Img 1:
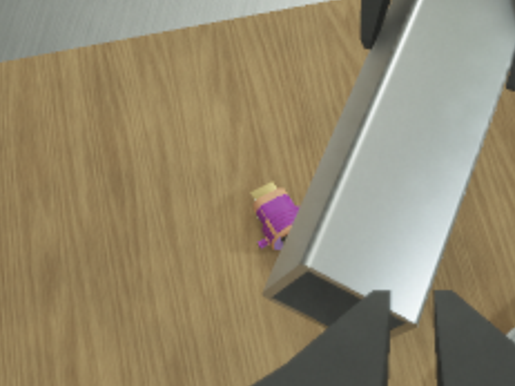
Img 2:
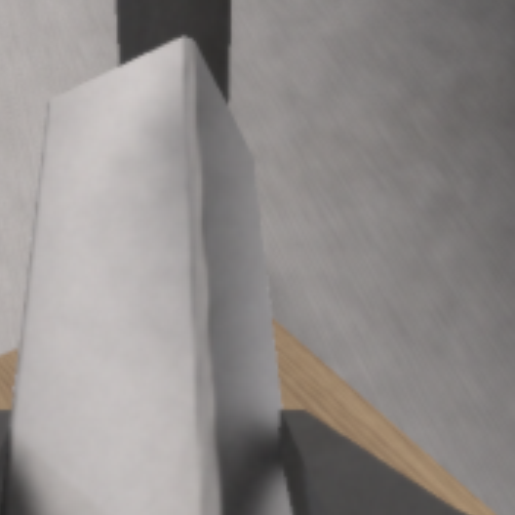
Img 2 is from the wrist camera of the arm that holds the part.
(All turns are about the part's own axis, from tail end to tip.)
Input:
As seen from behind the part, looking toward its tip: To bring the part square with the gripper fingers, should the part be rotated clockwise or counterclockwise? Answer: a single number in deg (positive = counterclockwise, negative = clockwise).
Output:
-27

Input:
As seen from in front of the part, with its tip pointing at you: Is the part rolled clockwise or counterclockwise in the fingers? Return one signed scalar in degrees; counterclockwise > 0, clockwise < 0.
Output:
-27
